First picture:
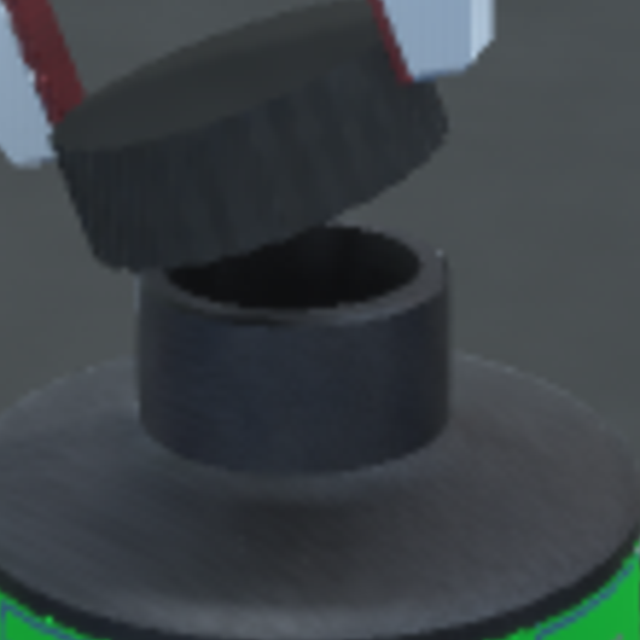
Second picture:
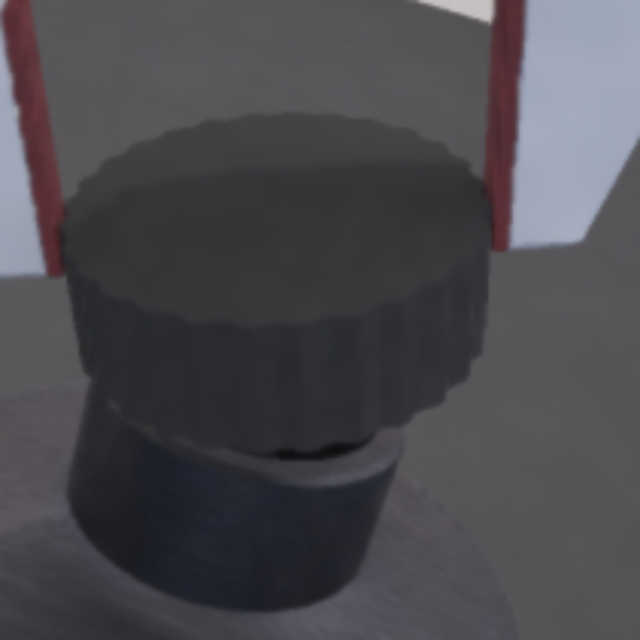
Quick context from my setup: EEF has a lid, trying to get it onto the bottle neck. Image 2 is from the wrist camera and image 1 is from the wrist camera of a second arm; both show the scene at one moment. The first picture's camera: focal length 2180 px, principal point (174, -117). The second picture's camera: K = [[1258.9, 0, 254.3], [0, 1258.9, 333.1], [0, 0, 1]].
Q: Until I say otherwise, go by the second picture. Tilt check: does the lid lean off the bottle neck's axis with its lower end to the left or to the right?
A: right

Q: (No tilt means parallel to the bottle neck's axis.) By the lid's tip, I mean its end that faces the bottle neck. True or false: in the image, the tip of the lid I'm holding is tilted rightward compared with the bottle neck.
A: True

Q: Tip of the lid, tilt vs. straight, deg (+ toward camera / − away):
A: -10°

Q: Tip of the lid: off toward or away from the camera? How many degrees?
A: Away, 10°

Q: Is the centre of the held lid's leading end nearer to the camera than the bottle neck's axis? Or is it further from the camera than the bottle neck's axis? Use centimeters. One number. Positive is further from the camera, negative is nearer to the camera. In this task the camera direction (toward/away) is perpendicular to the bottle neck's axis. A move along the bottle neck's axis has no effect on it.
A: -0.53

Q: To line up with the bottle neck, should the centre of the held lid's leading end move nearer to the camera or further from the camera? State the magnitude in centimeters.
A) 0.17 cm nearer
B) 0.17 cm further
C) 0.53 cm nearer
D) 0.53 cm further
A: D
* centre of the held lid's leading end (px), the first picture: (269, 185)
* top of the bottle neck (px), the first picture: (291, 263)
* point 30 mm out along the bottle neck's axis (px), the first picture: (286, 16)
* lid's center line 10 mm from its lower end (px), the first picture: (239, 106)
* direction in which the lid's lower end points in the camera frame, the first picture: [0.35, 0.93, 0.13]
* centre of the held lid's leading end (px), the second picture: (280, 321)
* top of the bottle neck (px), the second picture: (254, 384)
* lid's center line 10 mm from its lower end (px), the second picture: (275, 242)
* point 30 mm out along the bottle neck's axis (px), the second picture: (323, 143)
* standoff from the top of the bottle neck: 1.12 cm
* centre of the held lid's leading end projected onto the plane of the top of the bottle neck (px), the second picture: (255, 408)
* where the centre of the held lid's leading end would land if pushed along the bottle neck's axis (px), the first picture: (271, 278)
